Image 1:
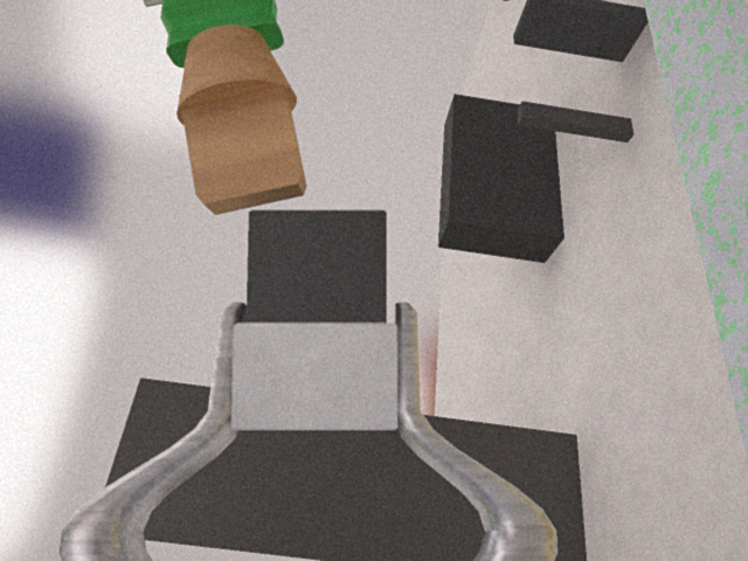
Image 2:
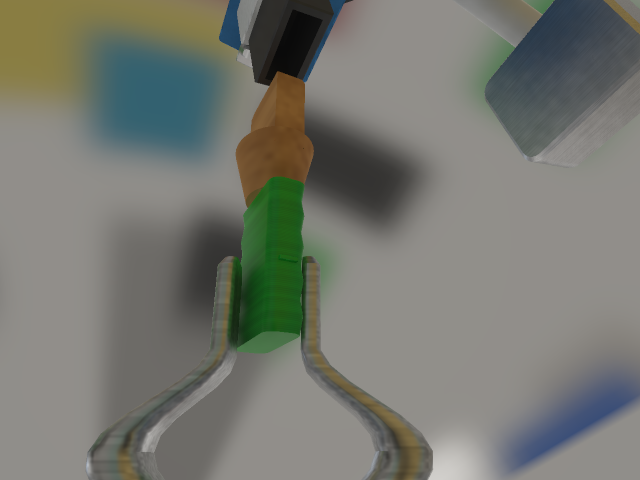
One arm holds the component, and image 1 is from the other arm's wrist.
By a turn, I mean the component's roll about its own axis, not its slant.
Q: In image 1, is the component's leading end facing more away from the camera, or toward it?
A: toward

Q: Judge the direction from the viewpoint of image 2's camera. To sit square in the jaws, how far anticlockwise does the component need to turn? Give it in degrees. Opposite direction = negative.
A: 26
